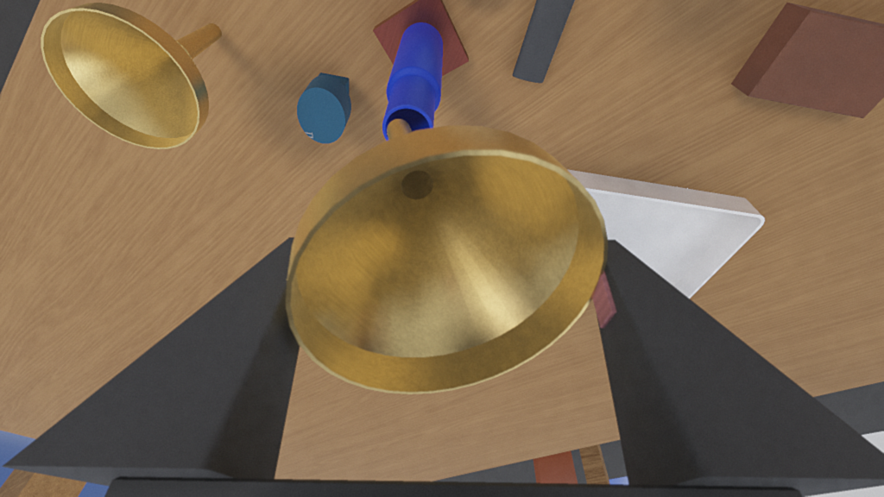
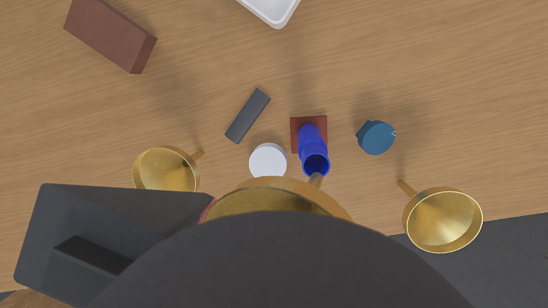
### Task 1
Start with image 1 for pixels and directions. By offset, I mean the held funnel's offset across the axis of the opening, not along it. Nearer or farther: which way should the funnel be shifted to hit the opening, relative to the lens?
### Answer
Farther
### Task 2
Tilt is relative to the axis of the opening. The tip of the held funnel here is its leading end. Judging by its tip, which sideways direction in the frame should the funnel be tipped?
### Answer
Right
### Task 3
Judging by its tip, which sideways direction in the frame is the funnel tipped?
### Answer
Left
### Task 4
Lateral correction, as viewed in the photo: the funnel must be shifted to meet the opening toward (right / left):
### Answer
Right
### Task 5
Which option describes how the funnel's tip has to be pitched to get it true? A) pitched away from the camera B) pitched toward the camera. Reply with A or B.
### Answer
B
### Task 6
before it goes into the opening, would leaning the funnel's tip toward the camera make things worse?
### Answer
no
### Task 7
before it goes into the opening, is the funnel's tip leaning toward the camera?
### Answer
no
